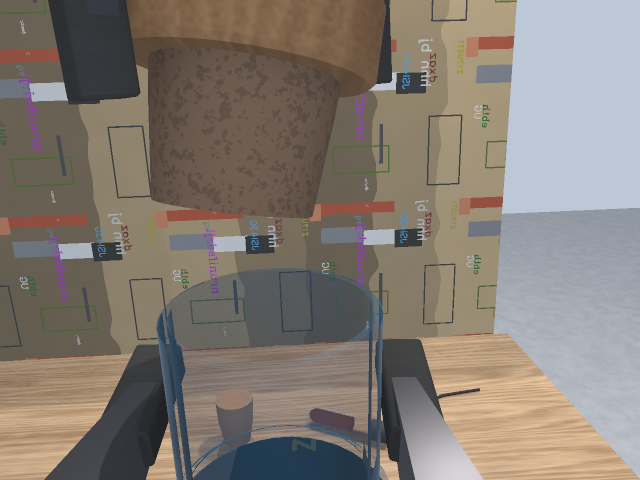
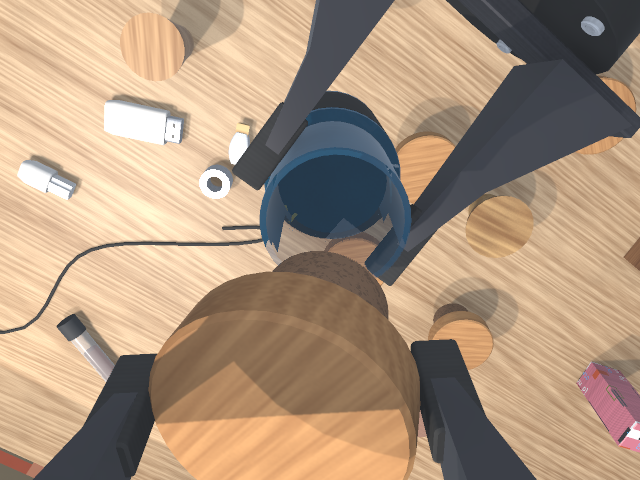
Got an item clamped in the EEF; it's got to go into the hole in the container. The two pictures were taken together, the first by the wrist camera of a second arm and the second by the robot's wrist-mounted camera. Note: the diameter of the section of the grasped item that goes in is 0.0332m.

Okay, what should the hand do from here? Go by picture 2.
Swing the item's tail end 13° right and 3° towards the camera, pivoting on its leading end. Move the item 0.33 cm right and 1.55 cm towards the camera. Then guide it straight in.
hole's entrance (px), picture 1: (271, 307)
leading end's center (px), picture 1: (234, 206)
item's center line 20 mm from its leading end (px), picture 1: (245, 97)
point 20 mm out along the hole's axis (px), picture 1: (265, 190)
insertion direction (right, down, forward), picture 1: [0.02, 0.95, 0.31]
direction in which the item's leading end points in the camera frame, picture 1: [-0.12, 0.99, 0.12]
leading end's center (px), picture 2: (324, 307)
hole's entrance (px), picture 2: (335, 223)
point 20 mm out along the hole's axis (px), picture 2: (337, 256)
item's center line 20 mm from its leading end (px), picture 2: (302, 362)
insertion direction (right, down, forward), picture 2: [0.00, -0.38, 0.93]
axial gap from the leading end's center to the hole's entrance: 1.40 cm
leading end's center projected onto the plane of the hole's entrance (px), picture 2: (324, 280)
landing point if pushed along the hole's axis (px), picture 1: (239, 276)

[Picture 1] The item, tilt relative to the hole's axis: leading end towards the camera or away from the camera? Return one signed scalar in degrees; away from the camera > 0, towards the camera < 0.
-10

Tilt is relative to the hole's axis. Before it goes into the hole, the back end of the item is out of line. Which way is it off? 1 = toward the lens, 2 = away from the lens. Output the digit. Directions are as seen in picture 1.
2
